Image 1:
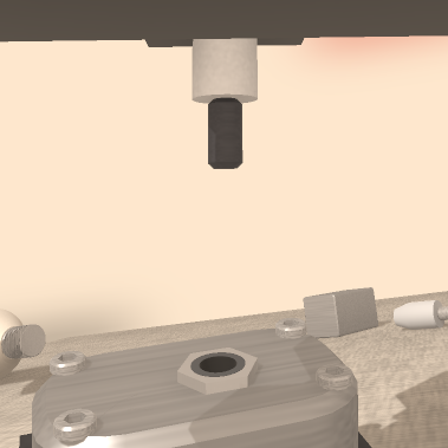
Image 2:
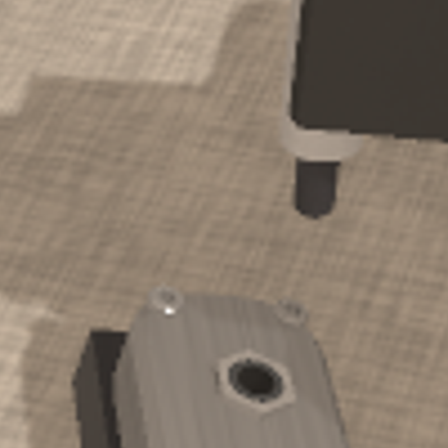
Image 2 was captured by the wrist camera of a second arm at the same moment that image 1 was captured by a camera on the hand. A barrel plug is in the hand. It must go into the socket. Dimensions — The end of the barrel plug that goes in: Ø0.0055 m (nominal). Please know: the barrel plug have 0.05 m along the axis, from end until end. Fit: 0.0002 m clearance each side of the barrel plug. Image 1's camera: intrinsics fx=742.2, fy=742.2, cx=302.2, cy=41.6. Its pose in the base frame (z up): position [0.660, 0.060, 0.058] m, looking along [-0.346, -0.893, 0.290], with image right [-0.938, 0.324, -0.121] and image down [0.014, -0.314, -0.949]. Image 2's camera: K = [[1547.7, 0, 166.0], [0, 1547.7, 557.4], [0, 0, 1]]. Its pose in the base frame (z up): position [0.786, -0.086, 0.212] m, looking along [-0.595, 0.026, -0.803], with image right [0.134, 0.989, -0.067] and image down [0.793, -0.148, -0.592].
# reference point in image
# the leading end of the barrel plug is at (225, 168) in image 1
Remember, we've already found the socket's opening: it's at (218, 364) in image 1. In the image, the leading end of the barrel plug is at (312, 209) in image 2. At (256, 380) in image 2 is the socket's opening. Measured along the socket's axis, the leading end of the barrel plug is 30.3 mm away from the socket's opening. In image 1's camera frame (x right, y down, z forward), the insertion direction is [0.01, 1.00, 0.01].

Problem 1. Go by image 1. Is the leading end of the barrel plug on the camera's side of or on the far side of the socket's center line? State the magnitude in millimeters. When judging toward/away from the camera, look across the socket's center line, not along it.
far side, 1.7 mm

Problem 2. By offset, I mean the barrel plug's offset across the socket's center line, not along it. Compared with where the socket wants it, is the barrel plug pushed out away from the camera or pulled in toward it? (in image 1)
Pushed out

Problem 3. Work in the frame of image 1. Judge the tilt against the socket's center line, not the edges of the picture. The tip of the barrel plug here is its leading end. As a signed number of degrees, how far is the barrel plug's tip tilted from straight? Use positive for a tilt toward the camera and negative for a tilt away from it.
+14°

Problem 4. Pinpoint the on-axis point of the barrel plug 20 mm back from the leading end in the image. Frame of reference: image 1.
(224, 45)

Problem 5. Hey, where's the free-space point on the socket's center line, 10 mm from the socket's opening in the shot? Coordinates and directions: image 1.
(217, 300)

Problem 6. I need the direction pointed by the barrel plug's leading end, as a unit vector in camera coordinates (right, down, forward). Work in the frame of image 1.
[0.03, 0.97, -0.23]

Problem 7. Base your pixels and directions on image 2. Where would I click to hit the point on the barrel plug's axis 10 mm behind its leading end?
(320, 144)

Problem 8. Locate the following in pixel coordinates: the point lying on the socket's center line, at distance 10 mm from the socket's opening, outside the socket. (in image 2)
(277, 331)

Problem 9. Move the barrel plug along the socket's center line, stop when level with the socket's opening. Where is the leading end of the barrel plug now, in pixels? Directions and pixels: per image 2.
(245, 370)

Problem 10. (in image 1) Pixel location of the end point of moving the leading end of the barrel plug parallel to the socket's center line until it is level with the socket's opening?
(227, 359)
